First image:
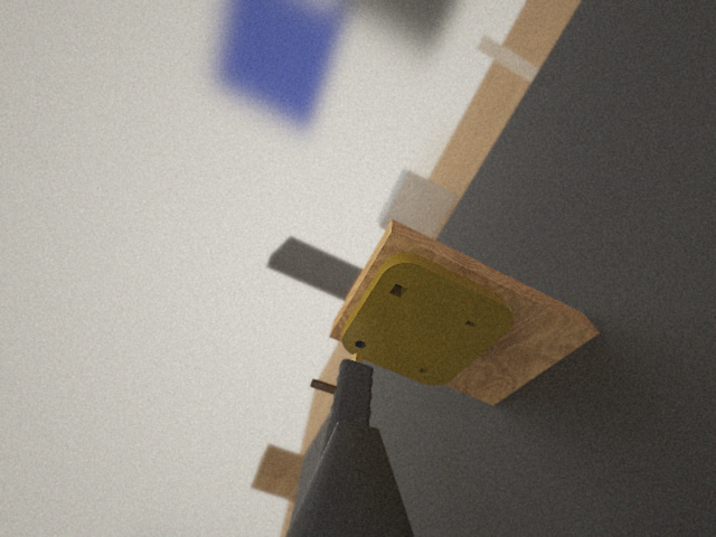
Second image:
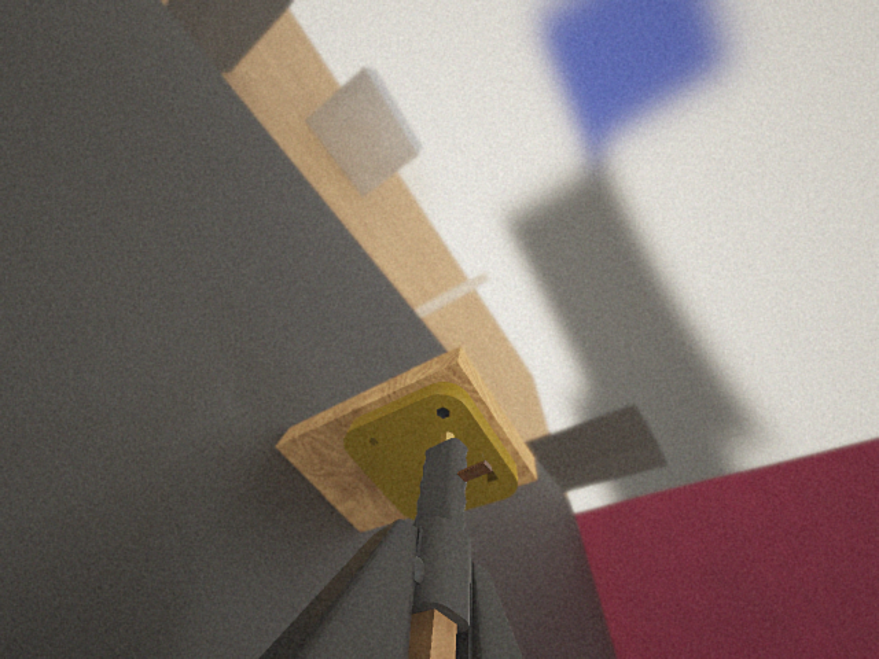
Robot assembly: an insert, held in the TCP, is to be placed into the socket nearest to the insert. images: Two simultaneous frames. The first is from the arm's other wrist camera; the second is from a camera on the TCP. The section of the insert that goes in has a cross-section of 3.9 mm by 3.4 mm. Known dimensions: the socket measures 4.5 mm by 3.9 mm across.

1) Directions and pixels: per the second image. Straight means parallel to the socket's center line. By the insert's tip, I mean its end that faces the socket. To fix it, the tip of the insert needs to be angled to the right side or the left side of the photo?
It needs to be angled to the right side.

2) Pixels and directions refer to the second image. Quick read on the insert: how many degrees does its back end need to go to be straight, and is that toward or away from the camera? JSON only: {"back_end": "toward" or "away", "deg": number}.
{"back_end": "toward", "deg": 3}

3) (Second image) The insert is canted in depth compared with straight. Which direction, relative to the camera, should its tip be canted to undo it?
Away from the camera

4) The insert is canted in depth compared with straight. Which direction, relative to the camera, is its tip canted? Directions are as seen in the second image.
Toward the camera

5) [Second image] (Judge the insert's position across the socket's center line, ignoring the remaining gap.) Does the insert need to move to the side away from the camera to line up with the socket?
No

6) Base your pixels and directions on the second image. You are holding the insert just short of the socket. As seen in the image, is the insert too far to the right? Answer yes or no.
Yes
